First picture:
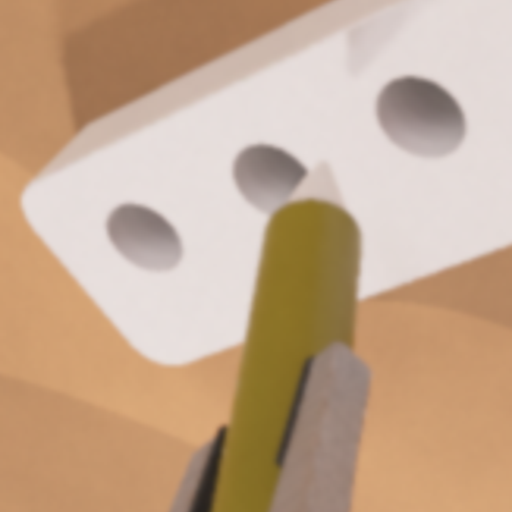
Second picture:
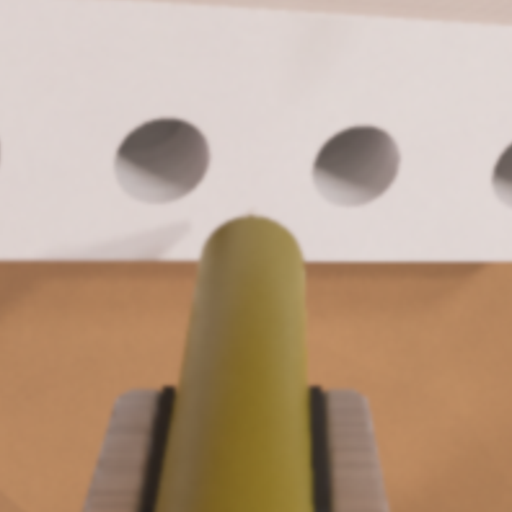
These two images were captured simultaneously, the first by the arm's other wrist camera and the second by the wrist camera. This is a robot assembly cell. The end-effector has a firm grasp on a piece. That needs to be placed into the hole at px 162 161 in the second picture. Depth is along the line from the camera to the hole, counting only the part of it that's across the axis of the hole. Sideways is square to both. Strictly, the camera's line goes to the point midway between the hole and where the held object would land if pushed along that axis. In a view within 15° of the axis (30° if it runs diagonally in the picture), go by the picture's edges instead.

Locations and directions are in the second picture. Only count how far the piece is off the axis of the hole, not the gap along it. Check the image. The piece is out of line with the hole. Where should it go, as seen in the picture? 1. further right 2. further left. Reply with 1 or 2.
2

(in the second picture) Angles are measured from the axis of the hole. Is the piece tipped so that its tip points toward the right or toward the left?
Its tip points toward the right.

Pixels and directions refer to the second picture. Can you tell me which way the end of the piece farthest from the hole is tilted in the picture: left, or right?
Left

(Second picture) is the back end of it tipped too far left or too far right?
left

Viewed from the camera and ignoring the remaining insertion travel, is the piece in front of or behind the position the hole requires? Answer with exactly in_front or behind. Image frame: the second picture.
behind

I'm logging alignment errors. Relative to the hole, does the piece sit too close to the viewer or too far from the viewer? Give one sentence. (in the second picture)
It sits too far from the viewer.

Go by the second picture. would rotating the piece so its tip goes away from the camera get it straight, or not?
no

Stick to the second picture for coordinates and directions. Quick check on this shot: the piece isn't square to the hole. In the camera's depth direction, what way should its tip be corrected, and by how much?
Toward the camera, 16.5°
